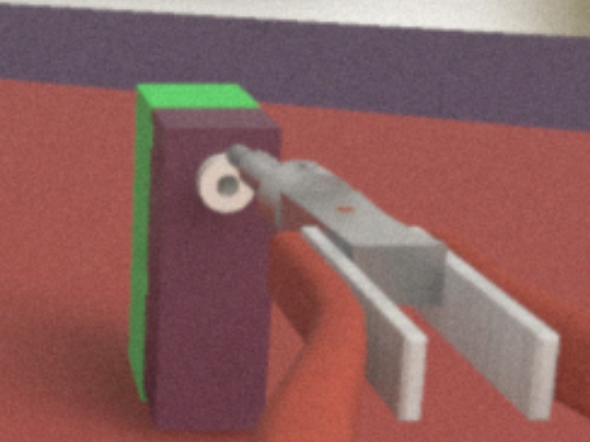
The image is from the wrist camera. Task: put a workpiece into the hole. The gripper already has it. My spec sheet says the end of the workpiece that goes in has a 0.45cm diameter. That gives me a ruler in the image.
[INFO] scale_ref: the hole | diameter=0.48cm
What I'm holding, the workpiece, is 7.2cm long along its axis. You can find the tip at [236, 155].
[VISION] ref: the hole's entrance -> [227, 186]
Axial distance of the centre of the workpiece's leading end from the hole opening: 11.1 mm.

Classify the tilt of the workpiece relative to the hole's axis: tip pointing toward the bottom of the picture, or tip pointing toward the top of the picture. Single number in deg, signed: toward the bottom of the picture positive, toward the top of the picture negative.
5
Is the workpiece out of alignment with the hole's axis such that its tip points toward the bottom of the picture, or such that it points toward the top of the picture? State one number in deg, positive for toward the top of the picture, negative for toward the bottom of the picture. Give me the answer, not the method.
-5
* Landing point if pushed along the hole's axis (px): [223, 139]
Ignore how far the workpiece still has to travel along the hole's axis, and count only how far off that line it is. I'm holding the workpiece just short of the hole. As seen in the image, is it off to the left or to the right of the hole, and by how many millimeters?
To the left, 1.4 mm
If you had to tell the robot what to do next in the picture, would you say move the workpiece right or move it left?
I'd say move it right.
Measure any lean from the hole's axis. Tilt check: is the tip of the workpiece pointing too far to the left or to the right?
left
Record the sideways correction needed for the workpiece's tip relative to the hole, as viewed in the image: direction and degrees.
Right, 2°
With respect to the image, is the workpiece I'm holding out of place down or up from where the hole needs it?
up
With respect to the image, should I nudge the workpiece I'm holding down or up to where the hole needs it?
down
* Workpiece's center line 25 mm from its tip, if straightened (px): [273, 198]
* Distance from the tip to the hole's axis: 9.9 mm
